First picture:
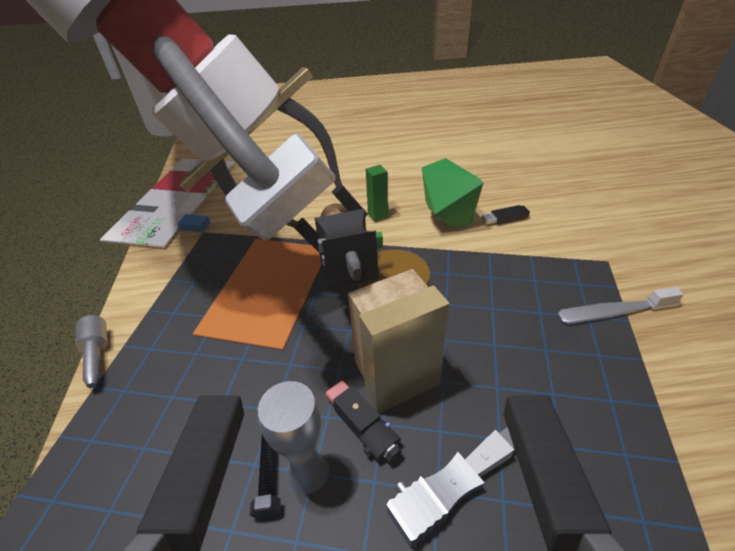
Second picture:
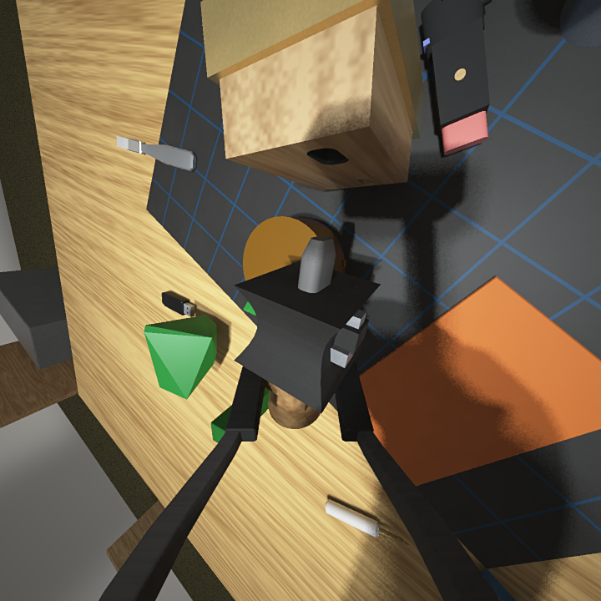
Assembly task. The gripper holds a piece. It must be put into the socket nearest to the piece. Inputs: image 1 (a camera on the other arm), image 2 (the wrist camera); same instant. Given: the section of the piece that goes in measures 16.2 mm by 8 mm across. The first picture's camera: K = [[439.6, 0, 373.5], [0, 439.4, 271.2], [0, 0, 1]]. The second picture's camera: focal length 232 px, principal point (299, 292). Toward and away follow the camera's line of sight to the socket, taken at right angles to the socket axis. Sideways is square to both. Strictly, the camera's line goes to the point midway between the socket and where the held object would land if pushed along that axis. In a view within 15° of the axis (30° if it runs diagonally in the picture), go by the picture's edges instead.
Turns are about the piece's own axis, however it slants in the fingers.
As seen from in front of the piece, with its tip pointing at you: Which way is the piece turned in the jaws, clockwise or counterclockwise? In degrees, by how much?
32° clockwise
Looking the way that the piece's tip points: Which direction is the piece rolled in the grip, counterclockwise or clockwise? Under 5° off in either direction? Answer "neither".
Counterclockwise
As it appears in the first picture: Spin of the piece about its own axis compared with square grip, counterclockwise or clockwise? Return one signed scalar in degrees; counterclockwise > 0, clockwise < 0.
-32
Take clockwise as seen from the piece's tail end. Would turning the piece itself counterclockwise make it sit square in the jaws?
No
